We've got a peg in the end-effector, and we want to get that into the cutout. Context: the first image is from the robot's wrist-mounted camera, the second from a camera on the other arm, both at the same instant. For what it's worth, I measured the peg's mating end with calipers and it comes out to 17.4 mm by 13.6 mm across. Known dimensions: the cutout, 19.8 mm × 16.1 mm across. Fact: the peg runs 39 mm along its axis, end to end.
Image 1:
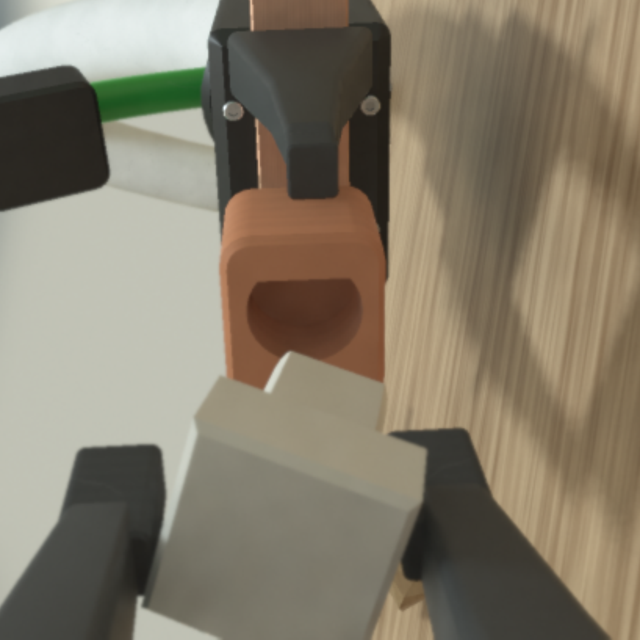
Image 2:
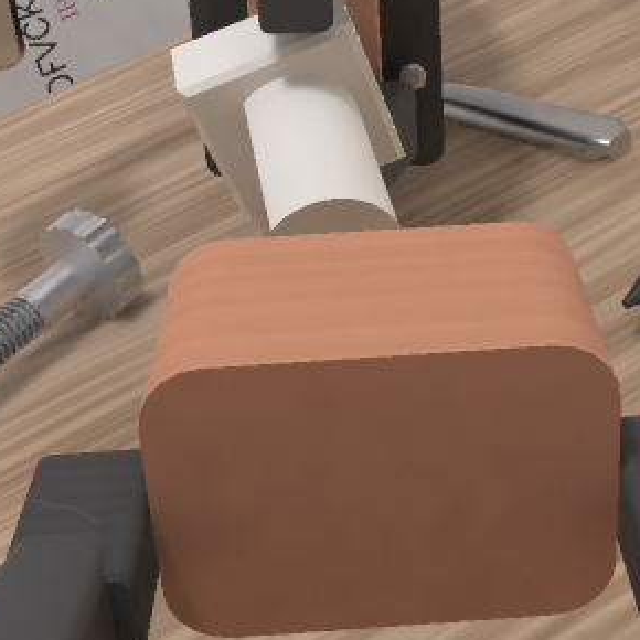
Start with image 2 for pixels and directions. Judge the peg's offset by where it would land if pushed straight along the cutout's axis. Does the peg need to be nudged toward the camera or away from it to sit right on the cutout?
Toward it

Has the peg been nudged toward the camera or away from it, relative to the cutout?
Away from it

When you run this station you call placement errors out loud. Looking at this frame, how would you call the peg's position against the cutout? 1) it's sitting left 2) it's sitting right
2

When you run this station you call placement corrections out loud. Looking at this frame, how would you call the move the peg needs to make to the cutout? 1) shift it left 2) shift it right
1

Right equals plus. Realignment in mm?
-1.0 mm

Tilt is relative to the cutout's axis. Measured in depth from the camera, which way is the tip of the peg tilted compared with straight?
Away from the camera

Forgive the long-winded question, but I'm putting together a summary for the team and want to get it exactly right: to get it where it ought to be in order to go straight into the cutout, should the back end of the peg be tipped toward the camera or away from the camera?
Away

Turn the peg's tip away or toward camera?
toward

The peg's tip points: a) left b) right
b
